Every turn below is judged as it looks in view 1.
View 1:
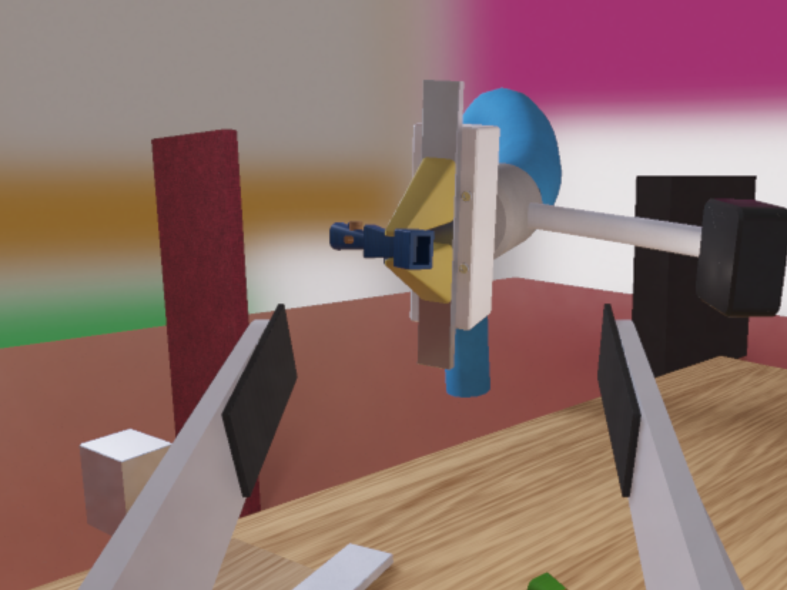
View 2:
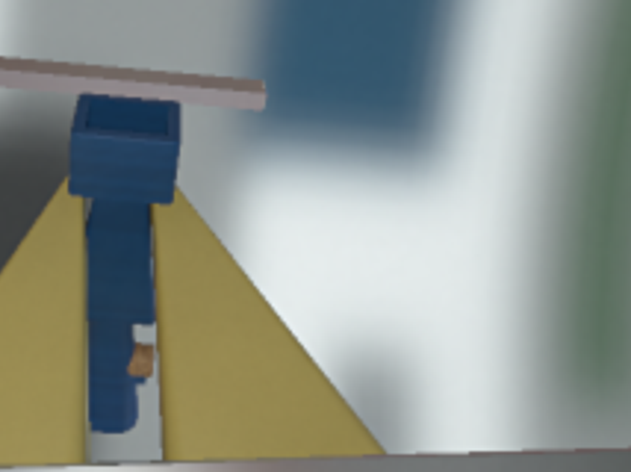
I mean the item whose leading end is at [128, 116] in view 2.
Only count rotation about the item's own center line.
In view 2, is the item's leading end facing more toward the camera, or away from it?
toward
